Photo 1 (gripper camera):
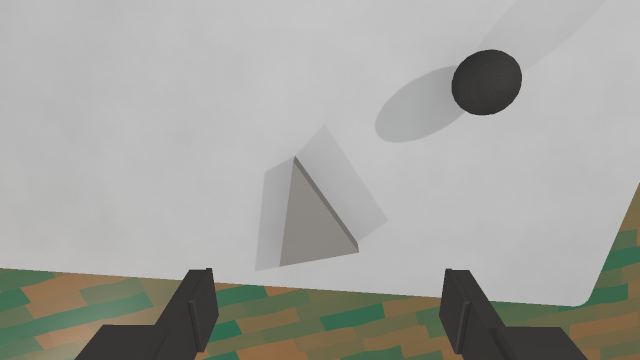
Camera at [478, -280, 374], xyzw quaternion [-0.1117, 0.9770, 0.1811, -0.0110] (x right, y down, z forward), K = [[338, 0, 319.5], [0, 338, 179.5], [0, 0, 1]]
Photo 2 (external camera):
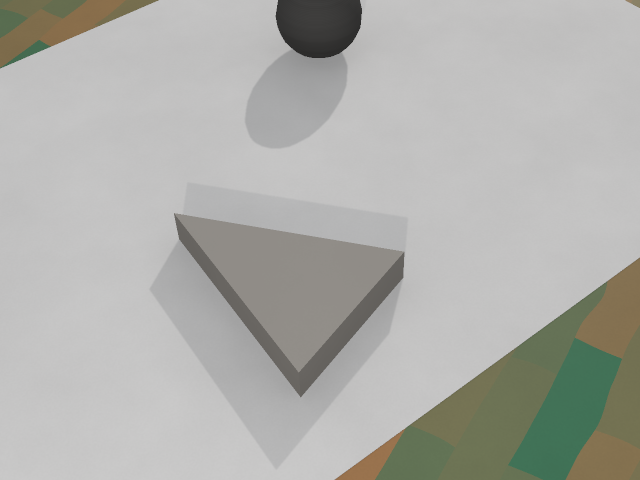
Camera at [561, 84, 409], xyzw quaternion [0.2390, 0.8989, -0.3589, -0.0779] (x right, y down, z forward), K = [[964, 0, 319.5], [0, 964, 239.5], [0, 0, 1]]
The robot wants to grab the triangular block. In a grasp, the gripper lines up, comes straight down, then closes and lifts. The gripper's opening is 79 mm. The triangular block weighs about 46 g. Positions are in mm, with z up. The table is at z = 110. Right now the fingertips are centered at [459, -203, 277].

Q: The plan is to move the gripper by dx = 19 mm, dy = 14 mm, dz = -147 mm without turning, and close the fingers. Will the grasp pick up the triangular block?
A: No.
